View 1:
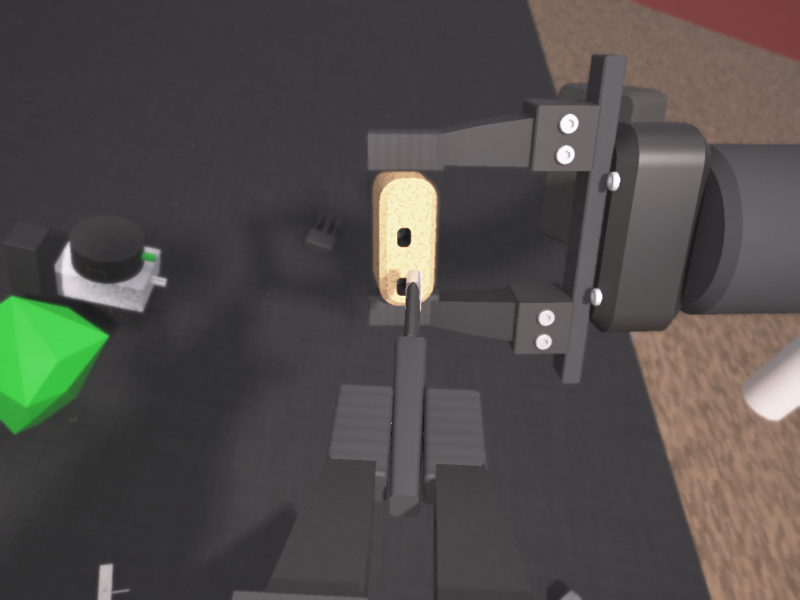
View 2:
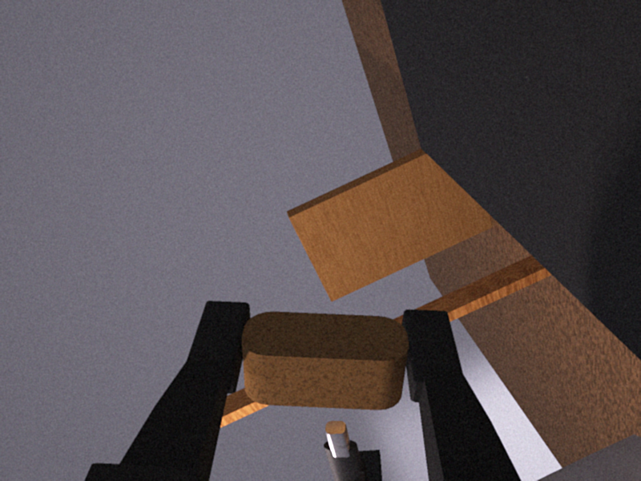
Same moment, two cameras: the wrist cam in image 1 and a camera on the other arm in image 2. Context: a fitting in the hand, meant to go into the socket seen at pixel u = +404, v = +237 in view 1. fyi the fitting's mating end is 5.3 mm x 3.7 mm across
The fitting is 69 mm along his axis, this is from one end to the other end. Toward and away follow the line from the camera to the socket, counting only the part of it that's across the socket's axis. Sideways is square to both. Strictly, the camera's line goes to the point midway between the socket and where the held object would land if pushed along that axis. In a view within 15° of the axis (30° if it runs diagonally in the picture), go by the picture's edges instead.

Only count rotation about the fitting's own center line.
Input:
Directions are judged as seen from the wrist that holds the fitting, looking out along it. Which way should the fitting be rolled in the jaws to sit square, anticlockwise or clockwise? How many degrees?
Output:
clockwise, 3 degrees

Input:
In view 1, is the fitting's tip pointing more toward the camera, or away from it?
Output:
away
